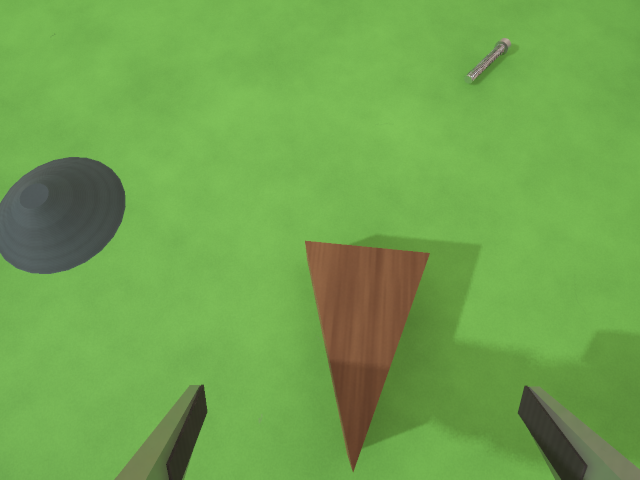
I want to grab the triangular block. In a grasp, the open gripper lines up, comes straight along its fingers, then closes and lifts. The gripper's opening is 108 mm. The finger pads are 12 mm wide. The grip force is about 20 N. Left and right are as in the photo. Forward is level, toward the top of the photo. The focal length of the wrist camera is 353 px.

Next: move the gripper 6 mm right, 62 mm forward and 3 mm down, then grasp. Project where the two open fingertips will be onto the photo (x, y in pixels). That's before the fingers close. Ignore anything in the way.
(240, 234) and (502, 235)

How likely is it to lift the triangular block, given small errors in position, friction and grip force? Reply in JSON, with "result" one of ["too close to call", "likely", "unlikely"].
{"result": "unlikely"}
